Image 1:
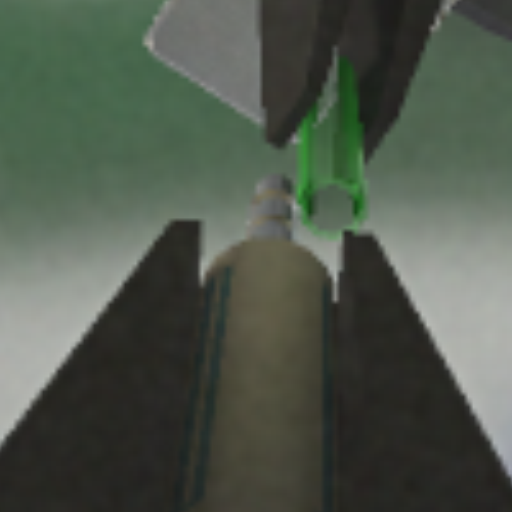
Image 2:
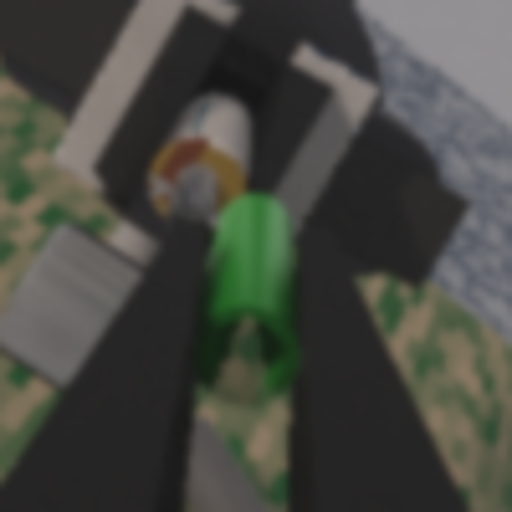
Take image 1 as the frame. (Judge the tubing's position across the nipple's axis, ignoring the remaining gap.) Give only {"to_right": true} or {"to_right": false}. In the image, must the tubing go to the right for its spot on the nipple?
{"to_right": false}

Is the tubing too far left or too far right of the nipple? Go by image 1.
right

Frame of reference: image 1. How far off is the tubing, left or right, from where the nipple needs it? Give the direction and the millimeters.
6.7 mm right

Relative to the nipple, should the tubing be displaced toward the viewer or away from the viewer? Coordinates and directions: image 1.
Toward the viewer

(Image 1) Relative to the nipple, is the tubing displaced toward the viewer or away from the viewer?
Away from the viewer
